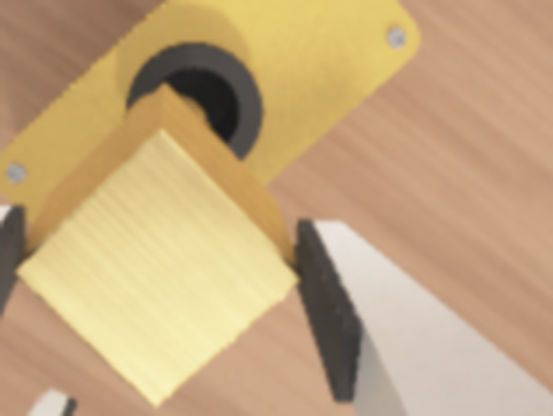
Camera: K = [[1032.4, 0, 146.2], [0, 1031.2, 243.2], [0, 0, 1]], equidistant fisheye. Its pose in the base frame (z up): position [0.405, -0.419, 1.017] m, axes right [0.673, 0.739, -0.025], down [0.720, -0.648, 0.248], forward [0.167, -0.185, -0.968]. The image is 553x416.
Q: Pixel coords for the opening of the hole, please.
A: [194, 112]
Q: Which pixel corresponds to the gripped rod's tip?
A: [165, 135]
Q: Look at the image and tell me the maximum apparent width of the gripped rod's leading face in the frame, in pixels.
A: 89 px
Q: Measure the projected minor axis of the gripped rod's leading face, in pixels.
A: 86 px
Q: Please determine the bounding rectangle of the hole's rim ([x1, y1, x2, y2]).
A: [149, 67, 240, 157]
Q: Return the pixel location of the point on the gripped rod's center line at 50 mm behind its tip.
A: [161, 197]
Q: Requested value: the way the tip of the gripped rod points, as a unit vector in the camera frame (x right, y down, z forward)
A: [0.03, -0.29, 0.96]
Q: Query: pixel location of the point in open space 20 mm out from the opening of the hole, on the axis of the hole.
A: [196, 125]
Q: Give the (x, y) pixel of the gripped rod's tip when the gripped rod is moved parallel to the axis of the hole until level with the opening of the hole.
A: [165, 128]
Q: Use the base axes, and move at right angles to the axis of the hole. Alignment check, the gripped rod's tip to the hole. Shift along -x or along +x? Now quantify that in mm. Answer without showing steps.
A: +x, 1.7 mm
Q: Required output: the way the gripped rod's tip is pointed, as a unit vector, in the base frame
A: [-0.03, 0.03, -1.00]
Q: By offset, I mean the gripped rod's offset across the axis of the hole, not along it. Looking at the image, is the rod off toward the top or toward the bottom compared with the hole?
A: It's off toward the bottom of the image.
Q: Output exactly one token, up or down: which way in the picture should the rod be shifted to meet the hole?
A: up
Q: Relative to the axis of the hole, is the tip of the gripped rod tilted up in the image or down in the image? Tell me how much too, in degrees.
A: up, 2°
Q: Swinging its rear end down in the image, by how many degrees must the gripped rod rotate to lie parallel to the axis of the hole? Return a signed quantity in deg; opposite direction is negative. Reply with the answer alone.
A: -2
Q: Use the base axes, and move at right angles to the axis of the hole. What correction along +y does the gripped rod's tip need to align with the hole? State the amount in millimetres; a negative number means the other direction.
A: 6.7
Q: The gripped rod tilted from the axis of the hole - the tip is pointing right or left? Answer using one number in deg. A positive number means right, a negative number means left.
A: 0
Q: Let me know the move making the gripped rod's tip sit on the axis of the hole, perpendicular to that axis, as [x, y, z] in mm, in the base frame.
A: [1.7, 6.7, 0.0]
